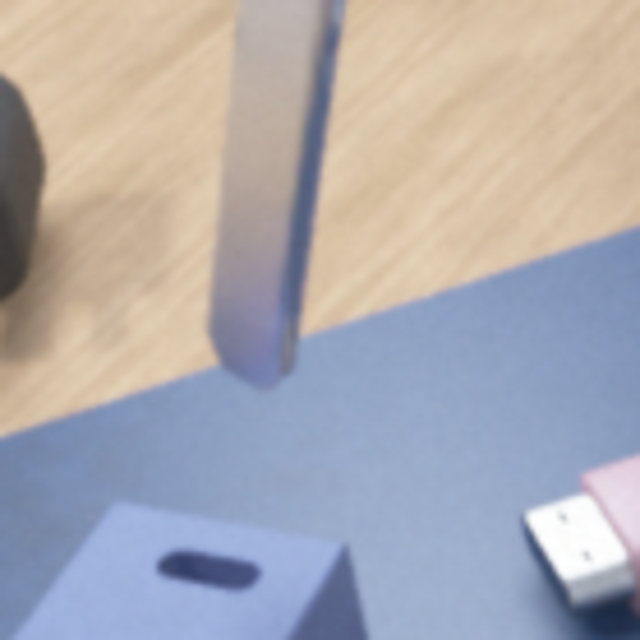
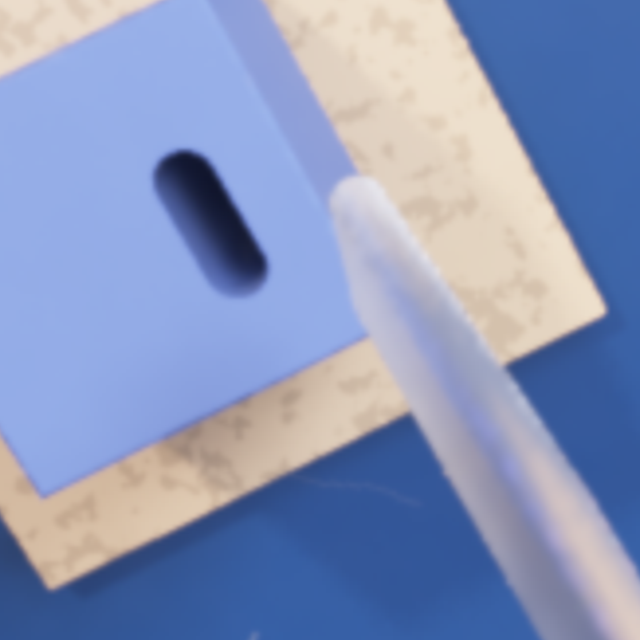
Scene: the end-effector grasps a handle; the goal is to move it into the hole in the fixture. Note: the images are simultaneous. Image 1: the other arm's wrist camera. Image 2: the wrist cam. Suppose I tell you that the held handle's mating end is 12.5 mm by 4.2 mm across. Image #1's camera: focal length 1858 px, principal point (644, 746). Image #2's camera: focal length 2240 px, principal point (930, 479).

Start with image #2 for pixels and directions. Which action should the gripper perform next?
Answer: Tilt the handle's tail end 13.3° left and 10.6° up in the image, pivoting on its leading end. Turn it 15.4° counterclockwise, as seen from its tail end. Shift the handle 13.2 mm left and 2.2 mm down in the image. Then guide it straight in.
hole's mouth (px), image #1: (208, 569)
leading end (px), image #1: (246, 375)
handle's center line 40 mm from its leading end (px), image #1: (284, 57)
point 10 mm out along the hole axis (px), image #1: (190, 507)
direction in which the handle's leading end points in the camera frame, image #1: [-0.25, 0.68, 0.69]
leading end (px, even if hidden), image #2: (358, 235)
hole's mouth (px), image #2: (211, 225)
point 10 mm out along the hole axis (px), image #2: (198, 245)
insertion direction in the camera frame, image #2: [-0.20, -0.28, 0.94]
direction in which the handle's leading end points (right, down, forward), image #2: [-0.42, -0.43, 0.80]
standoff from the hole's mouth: 20.3 mm
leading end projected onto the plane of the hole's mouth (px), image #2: (368, 194)
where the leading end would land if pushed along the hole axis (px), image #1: (279, 506)
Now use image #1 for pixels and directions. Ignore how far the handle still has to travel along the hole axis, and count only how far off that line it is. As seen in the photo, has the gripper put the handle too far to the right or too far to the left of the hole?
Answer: It has put it too far to the right.
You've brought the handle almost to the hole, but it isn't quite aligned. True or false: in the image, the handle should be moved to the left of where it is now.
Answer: True
